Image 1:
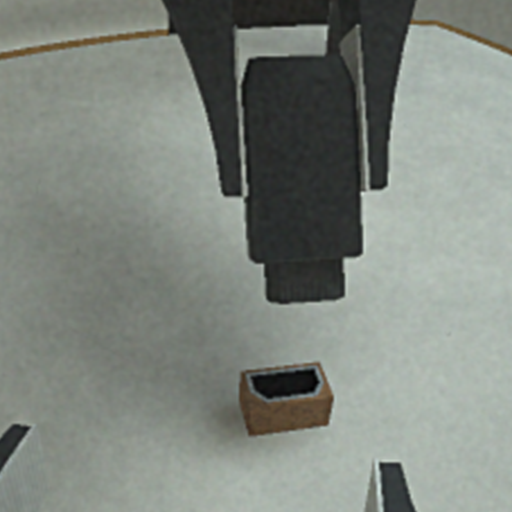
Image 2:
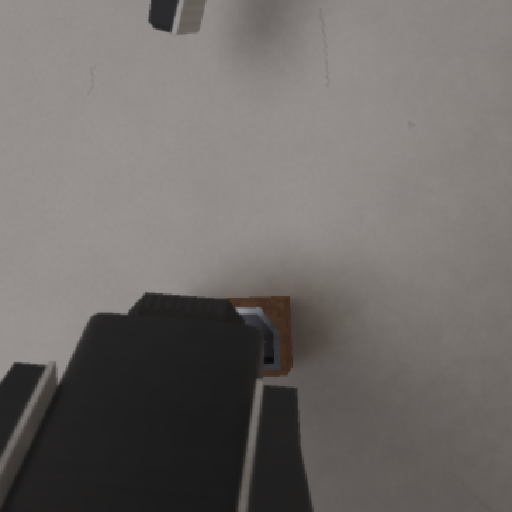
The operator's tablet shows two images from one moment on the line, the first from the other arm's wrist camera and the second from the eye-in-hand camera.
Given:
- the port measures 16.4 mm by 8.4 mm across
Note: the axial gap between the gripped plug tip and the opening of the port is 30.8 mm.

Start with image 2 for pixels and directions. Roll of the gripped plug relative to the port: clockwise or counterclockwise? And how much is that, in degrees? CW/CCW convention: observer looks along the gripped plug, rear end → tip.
clockwise, 7.8°
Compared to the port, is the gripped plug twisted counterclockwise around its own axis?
no
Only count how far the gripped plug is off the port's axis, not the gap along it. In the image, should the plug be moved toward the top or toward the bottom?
Bottom
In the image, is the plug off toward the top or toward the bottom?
Top
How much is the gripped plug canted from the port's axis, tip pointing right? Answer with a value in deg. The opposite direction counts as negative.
-1.3
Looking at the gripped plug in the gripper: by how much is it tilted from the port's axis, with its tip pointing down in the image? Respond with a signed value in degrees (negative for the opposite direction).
-27.8
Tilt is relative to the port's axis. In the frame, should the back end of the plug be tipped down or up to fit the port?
up
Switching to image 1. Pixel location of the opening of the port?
(286, 384)
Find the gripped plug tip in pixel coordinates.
(306, 299)
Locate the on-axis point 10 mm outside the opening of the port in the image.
(290, 353)
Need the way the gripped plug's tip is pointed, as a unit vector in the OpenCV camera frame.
[0.06, 0.98, 0.21]
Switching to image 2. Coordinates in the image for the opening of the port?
(225, 339)
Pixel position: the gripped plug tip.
(187, 319)
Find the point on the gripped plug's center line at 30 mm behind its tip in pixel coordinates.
(140, 480)
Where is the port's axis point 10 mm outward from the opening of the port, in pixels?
(214, 347)
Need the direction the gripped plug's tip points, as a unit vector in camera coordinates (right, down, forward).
[0.10, -0.42, 0.90]
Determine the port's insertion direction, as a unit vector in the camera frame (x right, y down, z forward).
[0.13, 0.05, 0.99]
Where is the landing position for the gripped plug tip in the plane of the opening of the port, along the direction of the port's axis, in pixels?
(224, 300)
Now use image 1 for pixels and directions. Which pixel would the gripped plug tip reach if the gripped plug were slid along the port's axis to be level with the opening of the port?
(292, 403)
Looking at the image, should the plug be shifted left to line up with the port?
Yes
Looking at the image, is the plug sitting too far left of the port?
No
